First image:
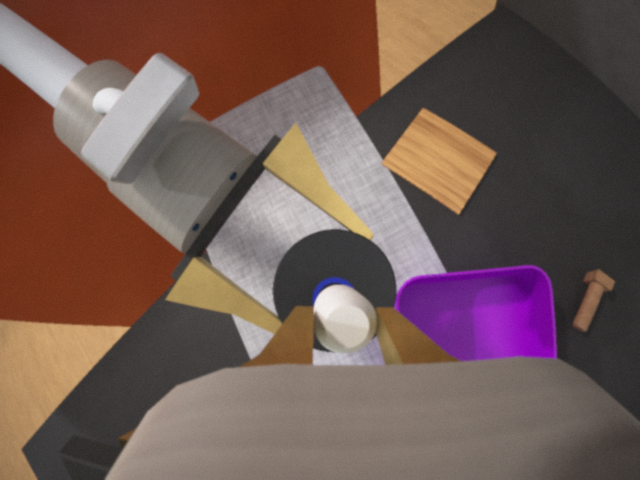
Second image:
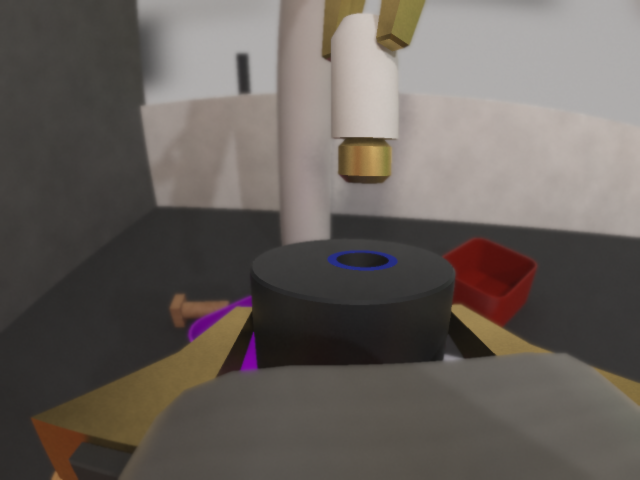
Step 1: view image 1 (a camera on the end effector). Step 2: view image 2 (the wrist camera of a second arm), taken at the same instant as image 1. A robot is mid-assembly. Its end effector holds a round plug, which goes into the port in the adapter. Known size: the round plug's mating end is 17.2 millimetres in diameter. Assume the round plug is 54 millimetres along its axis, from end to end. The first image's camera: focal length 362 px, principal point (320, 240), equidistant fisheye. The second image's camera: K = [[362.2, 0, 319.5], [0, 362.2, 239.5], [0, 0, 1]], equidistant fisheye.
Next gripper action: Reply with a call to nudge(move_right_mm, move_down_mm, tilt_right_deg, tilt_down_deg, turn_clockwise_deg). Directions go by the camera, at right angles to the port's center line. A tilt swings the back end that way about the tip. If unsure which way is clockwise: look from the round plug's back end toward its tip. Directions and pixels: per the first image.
nudge(0.0, 0.0, 0, 0, 0)

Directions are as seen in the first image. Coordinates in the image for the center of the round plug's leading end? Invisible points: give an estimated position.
(337, 305)

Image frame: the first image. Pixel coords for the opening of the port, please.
(334, 299)

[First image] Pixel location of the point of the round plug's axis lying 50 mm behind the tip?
(346, 324)

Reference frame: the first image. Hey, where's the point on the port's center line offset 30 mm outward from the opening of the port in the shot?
(338, 306)

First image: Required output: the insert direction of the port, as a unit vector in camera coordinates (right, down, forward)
[-0.01, 0.05, 1.00]

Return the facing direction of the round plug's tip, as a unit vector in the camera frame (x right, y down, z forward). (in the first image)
[-0.01, 0.05, 1.00]

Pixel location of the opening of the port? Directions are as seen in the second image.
(362, 259)

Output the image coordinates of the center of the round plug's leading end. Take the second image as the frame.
(364, 182)

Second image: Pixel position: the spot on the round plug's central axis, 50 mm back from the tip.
(364, 30)

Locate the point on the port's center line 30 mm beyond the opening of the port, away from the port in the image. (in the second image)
(364, 168)

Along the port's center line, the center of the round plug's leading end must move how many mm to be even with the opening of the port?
25.7 mm

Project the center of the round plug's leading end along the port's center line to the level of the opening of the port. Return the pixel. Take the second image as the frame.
(362, 259)

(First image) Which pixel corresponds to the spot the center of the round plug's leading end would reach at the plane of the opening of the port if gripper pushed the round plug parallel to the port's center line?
(334, 299)

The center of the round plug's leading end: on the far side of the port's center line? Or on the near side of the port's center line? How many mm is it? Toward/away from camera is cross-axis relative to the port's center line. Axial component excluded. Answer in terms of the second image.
0.0 mm
